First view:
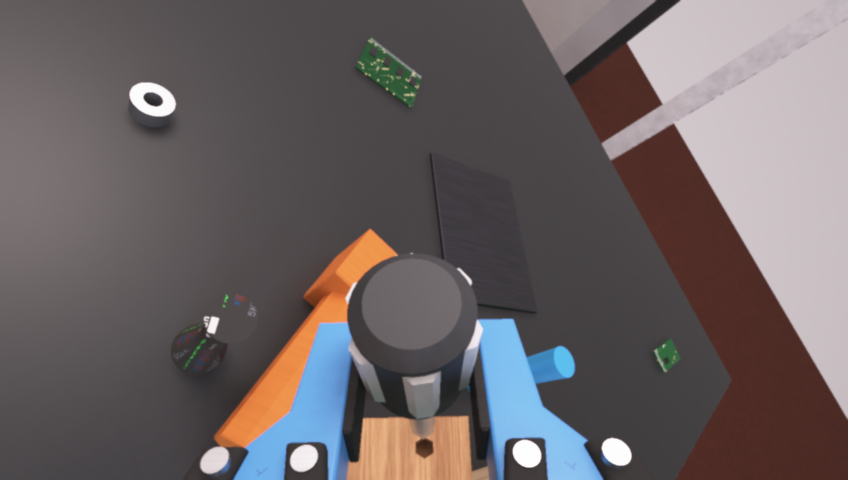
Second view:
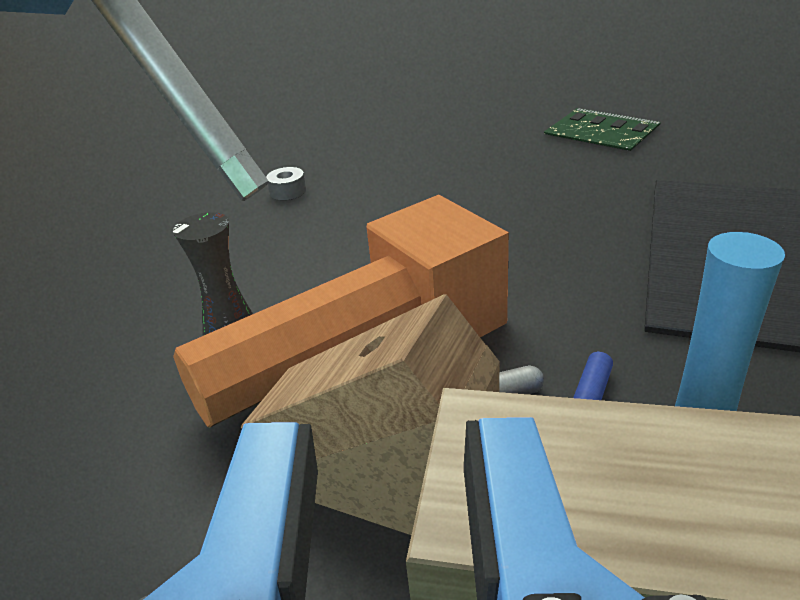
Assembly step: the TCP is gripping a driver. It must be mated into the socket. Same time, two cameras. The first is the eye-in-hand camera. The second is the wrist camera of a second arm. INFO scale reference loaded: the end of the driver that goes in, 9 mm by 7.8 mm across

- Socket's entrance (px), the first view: [424, 447]
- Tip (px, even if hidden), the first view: [422, 426]
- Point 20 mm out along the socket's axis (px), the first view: [423, 443]
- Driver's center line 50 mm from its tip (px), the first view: [419, 388]
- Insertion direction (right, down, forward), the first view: [0.01, 0.48, 0.88]
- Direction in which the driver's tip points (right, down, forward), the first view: [0.02, 0.55, 0.84]
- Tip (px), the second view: [256, 192]
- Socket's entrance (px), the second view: [371, 346]
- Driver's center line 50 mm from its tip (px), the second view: [130, 21]
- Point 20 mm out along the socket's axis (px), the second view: [325, 290]
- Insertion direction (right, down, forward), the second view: [0.61, 0.76, 0.24]
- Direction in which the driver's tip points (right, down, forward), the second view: [0.57, 0.80, 0.18]
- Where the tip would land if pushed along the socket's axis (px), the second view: [377, 339]
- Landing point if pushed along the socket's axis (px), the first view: [424, 439]
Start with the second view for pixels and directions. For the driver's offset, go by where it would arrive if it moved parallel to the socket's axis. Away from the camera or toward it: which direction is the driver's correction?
Toward the camera.
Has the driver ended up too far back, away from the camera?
Yes
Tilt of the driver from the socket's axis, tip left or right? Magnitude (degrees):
Left, 3°
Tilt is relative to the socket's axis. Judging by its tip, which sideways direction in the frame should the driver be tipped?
Right
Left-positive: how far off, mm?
-2.4 mm
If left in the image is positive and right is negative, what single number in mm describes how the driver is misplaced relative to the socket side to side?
-2.4 mm
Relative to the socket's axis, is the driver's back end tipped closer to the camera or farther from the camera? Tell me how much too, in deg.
Farther, 3°
